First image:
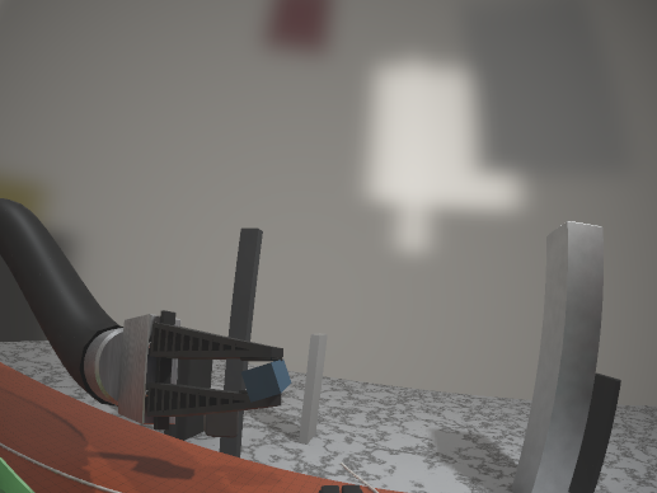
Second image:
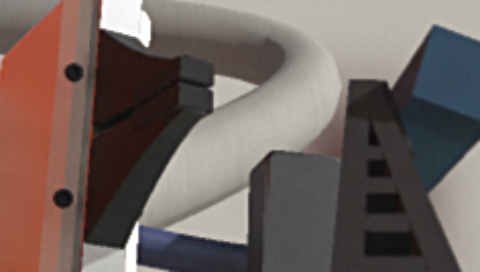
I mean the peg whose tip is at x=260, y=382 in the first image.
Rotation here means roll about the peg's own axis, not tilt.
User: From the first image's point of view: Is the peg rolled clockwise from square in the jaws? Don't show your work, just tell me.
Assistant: no
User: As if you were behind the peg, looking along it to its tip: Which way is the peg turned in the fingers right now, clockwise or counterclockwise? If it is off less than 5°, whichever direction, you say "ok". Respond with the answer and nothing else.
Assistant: clockwise
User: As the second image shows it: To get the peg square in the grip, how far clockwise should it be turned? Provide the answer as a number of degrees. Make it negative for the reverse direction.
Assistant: -20
